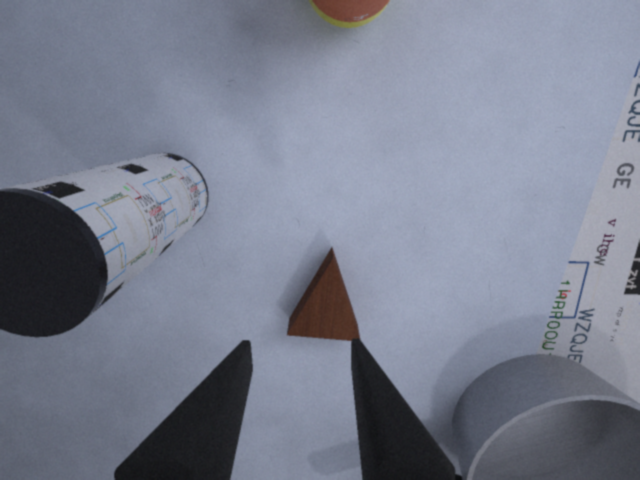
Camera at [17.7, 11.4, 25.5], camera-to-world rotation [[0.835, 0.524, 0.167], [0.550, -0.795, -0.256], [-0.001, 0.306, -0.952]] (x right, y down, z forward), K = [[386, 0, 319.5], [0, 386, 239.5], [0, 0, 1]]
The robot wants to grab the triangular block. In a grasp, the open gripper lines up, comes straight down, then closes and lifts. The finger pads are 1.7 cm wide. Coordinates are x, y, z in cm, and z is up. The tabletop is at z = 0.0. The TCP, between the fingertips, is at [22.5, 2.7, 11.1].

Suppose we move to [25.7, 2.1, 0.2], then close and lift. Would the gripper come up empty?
Yes

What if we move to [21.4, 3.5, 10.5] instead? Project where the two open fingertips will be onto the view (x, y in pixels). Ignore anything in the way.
[242, 322] and [340, 320]

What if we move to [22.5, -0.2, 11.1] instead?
[219, 401] and [314, 399]
